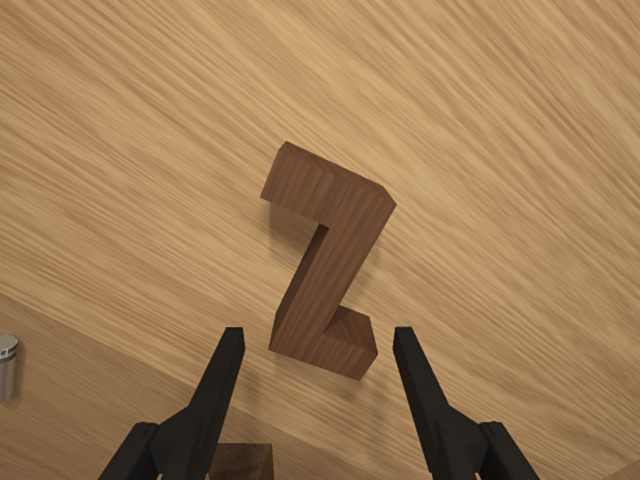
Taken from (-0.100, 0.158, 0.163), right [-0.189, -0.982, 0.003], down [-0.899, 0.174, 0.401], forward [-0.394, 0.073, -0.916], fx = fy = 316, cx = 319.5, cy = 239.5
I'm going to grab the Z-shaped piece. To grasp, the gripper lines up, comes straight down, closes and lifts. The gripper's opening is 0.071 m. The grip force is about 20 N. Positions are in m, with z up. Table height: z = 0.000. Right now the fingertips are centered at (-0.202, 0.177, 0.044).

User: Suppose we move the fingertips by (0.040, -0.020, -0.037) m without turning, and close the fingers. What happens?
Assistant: It's held firmly, and lifts cleanly.
